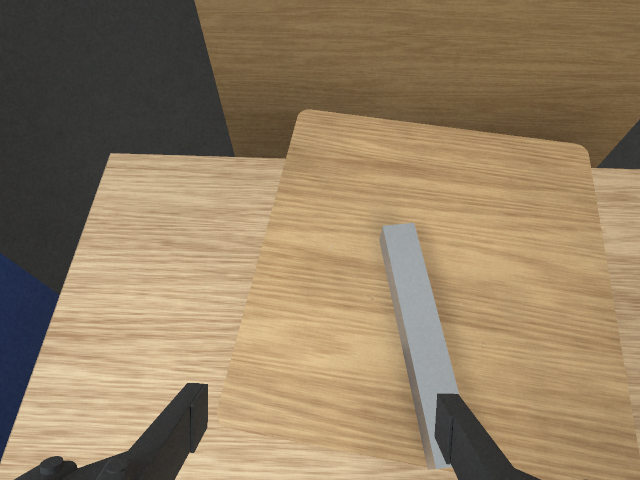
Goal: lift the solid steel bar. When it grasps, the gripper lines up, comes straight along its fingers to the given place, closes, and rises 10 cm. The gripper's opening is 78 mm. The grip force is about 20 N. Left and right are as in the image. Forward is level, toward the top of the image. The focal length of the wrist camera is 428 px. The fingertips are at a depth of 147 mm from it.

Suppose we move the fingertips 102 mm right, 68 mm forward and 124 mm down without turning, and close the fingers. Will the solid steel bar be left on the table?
Yes

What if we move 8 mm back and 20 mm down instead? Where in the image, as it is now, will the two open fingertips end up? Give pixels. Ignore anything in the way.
(217, 434) and (425, 443)

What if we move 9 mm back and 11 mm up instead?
(196, 431) and (447, 442)

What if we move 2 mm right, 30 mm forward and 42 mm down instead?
(240, 350) and (409, 356)
